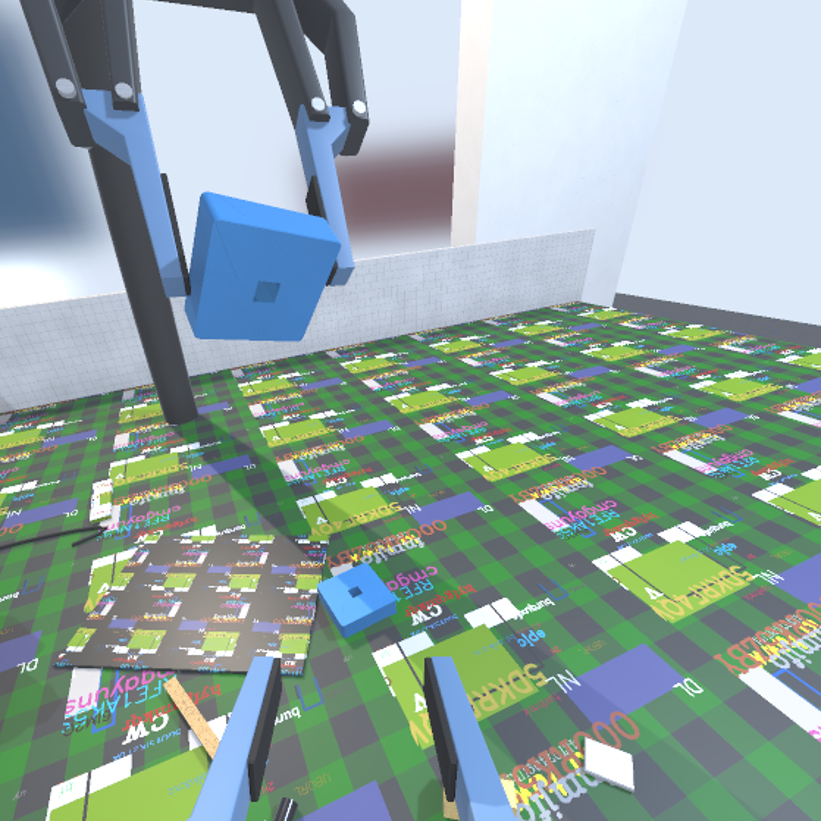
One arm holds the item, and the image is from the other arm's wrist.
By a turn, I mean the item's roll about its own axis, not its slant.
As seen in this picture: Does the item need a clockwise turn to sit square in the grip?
no
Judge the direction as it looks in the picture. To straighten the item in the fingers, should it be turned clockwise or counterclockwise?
counterclockwise
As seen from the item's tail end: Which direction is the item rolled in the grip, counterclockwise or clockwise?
counterclockwise
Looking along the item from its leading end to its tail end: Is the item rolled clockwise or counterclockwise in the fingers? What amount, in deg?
clockwise, 16°
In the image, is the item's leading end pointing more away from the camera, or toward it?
toward
